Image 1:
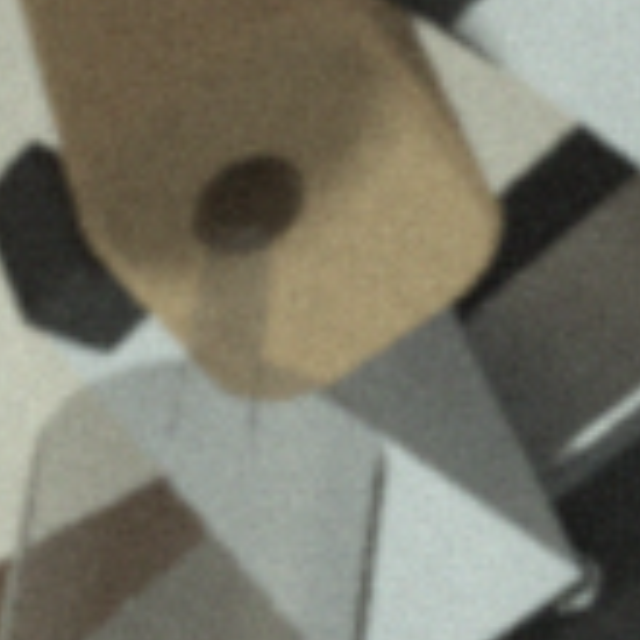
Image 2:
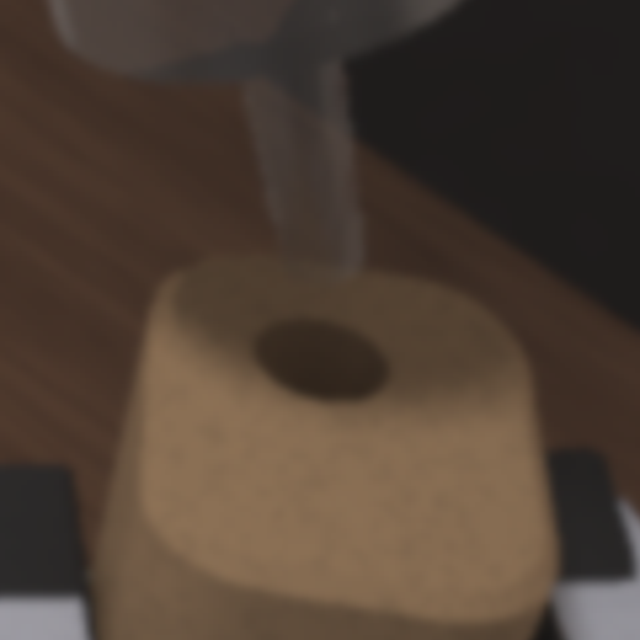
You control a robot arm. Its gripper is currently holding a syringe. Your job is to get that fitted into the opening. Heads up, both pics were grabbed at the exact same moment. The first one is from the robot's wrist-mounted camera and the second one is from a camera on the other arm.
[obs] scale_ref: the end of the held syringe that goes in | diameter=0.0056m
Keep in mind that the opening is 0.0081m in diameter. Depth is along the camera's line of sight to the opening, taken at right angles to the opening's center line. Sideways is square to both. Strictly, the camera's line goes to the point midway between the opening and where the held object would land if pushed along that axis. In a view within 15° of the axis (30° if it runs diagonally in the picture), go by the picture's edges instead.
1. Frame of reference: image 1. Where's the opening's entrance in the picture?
[249, 206]

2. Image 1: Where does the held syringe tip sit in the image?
[240, 250]

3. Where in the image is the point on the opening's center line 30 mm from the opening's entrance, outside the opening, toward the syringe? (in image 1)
[347, 477]

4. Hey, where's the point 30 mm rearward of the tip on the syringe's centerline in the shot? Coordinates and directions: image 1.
[183, 604]

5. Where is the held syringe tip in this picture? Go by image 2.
[324, 263]

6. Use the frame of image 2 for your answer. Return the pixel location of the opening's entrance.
[321, 359]

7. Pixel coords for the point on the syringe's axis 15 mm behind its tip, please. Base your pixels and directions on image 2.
[285, 39]

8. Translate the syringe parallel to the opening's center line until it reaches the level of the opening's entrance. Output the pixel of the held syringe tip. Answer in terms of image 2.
[301, 340]

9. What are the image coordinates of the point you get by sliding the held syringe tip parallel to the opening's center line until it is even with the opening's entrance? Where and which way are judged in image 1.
[223, 202]

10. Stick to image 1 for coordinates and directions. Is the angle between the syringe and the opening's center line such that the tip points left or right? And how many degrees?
right, 20°

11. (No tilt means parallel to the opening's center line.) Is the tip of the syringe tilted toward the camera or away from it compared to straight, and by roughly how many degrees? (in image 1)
Toward the camera, 5°

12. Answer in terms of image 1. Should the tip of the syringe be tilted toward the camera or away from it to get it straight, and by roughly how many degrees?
Away from the camera, 5°

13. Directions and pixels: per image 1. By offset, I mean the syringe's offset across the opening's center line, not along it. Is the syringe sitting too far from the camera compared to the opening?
No

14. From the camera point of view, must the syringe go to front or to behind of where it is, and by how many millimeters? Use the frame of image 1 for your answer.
To behind, 1.3 mm
